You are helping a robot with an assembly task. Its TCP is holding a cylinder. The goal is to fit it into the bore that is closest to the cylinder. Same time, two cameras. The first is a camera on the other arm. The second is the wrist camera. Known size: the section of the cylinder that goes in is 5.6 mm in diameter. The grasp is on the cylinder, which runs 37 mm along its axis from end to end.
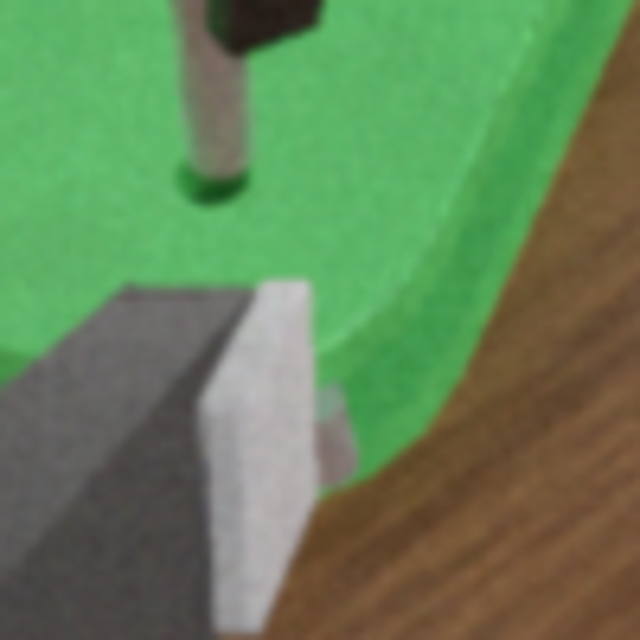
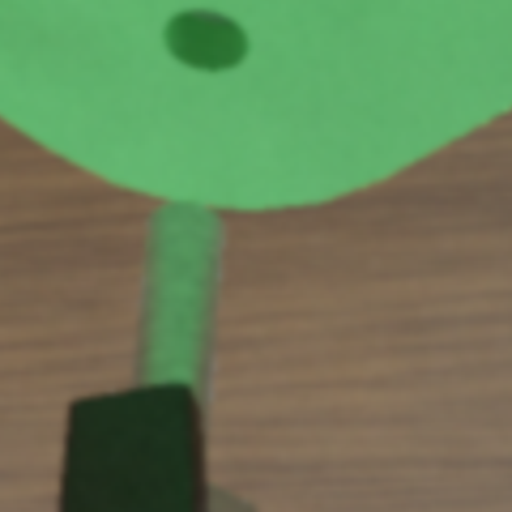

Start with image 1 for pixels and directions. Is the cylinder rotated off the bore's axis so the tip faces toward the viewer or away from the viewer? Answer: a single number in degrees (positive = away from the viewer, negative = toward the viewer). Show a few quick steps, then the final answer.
Tip at [221, 153]
10 mm back along its center line: [213, 68]
If it were straight, that would be at [199, 75]
The difference has a component of 3.7 px away from the viewer
At about 10.36 px/mm, that's 3.7 / 10.36 = 0.4 mm
Its back end leans asin(0.4 / 10) = 2° that way, so its tip points toward the viewer
=> -2

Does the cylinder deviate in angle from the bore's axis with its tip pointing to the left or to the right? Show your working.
Tip at [221, 153]
10 mm back along its center line: [213, 68]
If it were straight, that would be at [199, 75]
The difference has a component of 15.3 px to the right
At about 13.51 px/mm, that's 15.3 / 13.51 = 1.1 mm
Its back end leans asin(1.1 / 10) = 6° that way, so its tip points to the left
=> left

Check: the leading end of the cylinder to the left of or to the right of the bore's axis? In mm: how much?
right, 1.0 mm

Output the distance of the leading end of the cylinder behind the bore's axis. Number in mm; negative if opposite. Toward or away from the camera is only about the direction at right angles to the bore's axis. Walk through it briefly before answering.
Image 1: tip at [221, 153], bore at [214, 175]
Image 2: tip at [186, 220], bore at [205, 40]
Let g be the gap along the axis, d the offset away from image 1's camera, and s the offset to the right in image 1
s ≈ 1.0 mm
In image 1 it looks 1.4 mm out along the axis: 0.61 g + 0.8 d = 1.4
In image 2 it looks 13.1 mm out along the axis: 0.71 g - 0.7 d - 0.07 s = 13.1
Solving: g = 11.6 mm, d = -7.1 mm
=> -7.1

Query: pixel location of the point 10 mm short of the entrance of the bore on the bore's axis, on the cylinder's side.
[192, 101]

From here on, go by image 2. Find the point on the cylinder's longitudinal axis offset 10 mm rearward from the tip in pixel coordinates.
[176, 330]

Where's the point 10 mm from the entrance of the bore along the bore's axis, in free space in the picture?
[181, 138]

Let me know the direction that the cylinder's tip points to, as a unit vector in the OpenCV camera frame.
[0.11, -0.83, 0.54]

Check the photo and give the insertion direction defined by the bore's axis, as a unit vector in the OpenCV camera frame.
[0.22, -0.83, 0.50]

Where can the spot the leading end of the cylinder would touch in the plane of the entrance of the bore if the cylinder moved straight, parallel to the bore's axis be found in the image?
[212, 106]

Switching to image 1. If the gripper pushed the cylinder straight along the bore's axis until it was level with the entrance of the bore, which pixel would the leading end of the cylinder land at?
[246, 238]

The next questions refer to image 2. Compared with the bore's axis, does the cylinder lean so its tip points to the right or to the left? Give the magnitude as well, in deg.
left, 6°
